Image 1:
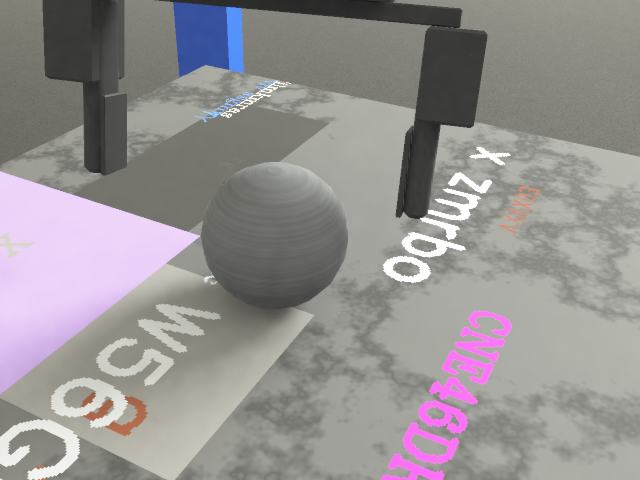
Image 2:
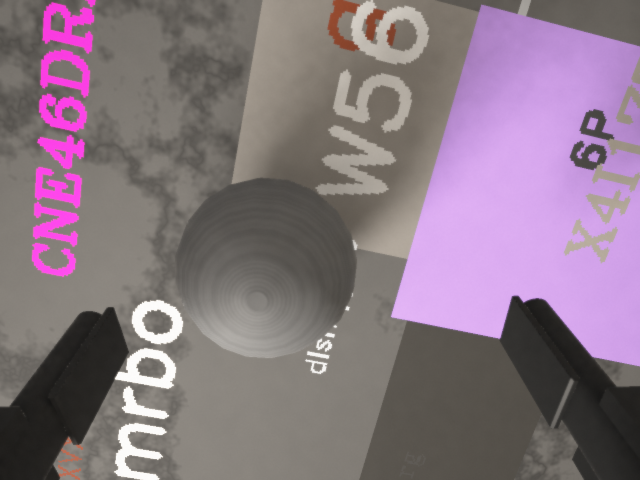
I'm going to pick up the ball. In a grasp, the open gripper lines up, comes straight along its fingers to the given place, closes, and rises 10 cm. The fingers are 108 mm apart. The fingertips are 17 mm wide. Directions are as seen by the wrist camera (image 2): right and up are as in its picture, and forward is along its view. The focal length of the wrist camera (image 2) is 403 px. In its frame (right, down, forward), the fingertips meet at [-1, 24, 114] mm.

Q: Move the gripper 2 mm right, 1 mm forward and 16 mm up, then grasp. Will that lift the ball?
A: Yes
